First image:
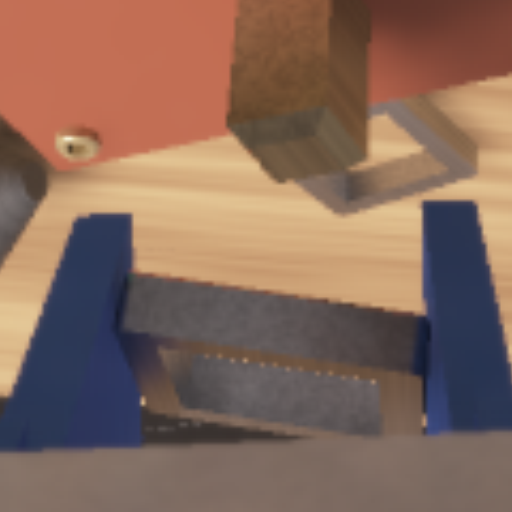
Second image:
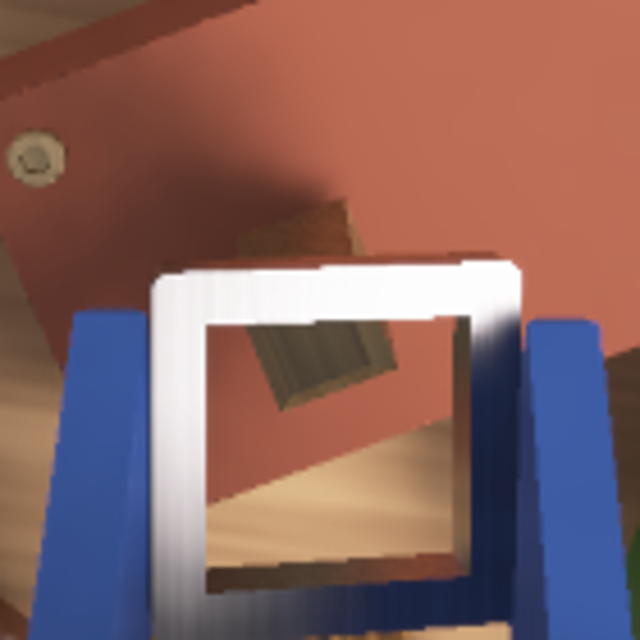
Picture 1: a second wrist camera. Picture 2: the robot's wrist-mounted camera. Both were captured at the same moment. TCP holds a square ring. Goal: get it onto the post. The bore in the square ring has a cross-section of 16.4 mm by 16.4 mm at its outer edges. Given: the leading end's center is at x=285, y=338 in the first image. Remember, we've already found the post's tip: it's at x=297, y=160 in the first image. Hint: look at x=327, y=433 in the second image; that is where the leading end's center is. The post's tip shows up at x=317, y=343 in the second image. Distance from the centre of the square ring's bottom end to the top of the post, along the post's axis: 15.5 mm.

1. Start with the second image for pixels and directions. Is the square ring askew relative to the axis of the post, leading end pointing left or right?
Left
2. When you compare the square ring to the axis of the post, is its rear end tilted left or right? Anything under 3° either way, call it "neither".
Right
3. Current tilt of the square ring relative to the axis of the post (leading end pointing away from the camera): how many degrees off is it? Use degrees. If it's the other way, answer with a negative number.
7.2
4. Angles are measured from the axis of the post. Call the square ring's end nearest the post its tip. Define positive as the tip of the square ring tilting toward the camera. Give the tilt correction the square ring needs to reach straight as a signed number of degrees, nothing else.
7.2
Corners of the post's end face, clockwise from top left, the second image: x=263, y=320, x=341, y=291, x=371, y=365, x=293, y=394
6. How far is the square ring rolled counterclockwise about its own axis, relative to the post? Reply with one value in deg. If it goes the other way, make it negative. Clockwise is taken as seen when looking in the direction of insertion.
-21.8
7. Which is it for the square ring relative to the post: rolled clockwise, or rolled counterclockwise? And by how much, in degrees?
Clockwise, 21.8°
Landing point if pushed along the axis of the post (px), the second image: x=320, y=343
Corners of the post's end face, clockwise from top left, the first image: x=249, y=149, x=315, y=135, x=343, y=170, x=279, y=183
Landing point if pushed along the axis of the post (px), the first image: x=294, y=159
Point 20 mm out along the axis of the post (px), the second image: x=327, y=463
